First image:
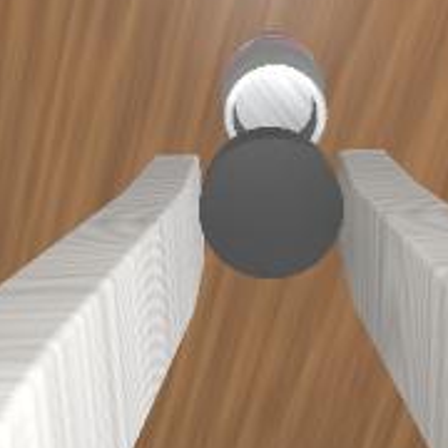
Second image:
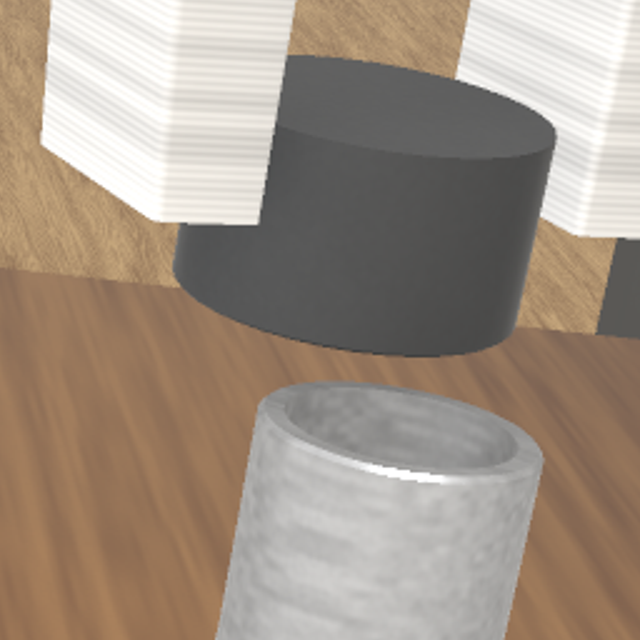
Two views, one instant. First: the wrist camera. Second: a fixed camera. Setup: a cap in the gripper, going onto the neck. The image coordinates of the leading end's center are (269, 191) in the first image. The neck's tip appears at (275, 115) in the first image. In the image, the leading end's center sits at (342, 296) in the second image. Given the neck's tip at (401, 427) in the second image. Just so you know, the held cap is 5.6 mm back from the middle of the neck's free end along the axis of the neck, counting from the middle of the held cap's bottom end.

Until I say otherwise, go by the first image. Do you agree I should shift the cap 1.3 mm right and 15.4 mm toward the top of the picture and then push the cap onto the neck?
No. Swing the cap's tail end 2° toward the bottom of the picture, pivoting on its leading end. Then make that move, and guide it straight on.

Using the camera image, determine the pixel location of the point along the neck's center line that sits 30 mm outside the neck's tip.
(277, 143)

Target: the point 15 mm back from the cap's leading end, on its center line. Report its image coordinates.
(271, 209)

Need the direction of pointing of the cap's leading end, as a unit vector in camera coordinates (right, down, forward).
[-0.04, -0.23, 0.97]

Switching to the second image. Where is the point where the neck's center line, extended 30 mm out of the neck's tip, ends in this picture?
(478, 41)

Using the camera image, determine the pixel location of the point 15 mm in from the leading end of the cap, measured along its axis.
(377, 116)

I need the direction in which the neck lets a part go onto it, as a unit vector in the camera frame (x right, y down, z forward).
[-0.14, 0.91, 0.40]

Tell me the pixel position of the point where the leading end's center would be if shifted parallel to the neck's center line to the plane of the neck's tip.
(330, 362)

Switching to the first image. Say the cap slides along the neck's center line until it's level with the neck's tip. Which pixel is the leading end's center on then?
(269, 185)
